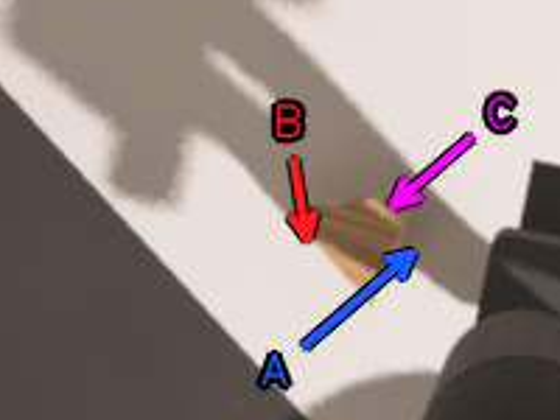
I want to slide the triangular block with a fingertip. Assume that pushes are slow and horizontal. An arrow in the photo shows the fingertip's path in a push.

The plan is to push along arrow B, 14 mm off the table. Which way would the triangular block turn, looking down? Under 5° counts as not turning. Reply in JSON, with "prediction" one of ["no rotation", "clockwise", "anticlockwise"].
{"prediction": "anticlockwise"}

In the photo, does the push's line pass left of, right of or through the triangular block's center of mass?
Left of it

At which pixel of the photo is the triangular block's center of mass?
(362, 233)

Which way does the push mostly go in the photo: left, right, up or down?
down

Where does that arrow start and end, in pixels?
From (293, 160) to (306, 238)
